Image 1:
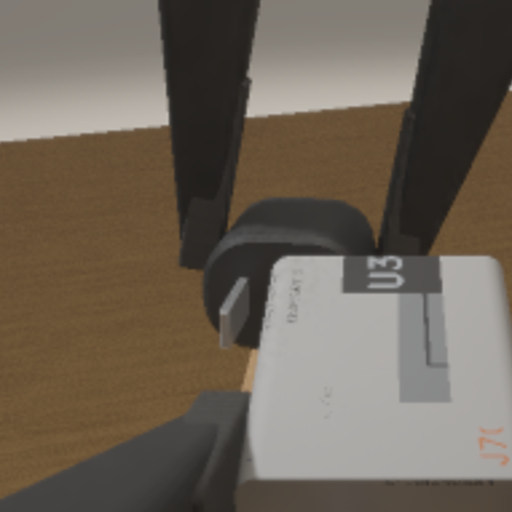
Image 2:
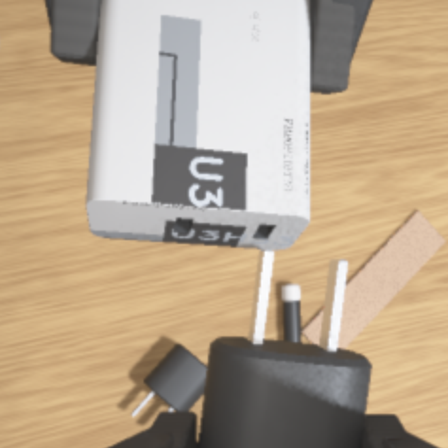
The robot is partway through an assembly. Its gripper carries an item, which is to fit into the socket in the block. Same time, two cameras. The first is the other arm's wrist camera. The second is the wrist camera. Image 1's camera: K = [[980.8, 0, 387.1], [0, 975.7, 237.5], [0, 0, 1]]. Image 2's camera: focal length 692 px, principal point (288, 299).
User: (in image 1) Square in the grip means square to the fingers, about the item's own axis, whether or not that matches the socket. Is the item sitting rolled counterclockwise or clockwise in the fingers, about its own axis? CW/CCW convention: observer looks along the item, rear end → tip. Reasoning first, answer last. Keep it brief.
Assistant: Across its tip, its midline runs from (219, 331) to (312, 334)
Square in the fingers, that would run from (219, 323) to (311, 342)
So it's rolled about 11° clockwise
=> Clockwise

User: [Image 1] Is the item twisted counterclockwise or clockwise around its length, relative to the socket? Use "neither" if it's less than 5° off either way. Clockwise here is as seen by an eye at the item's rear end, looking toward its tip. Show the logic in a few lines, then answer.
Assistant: Across its tip, its midline runs from (219, 331) to (312, 334)
Matched to the socket, that would run from (219, 331) to (312, 334)
So it's rolled about 0°
=> neither

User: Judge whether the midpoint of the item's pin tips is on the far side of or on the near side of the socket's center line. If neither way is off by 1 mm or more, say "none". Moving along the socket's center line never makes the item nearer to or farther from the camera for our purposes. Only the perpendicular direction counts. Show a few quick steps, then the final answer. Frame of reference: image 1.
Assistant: Image 1: tip at (265, 332), socket at (359, 304)
Image 2: tip at (303, 254), socket at (224, 229)
Let g be the gap along the axis, d the offset away from image 1's camera, and s the offset to the right in image 1
s ≈ -13.5 mm
In image 1 it looks -4.8 mm out along the axis: 0.61 g - 0.79 d - 0.06 s = -4.8
In image 2 it looks 3.8 mm out along the axis: 0.95 g + 0.32 d = 3.8
Solving: g = 1.3 mm, d = 8.1 mm
=> Far side

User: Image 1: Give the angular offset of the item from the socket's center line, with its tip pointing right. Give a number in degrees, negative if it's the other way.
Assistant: -5

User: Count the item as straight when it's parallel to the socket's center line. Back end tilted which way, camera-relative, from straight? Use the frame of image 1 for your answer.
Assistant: Away from the camera.
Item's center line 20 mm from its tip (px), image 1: (286, 288)
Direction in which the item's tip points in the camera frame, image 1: [-0.06, 0.29, -0.95]
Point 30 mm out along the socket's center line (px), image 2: (218, 422)
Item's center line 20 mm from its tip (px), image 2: (288, 370)
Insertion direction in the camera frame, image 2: [0.01, -0.98, 0.22]
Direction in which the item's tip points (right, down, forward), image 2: [0.12, -0.99, -0.04]
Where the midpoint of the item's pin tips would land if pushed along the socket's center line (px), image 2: (303, 247)
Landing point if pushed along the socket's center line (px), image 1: (264, 338)
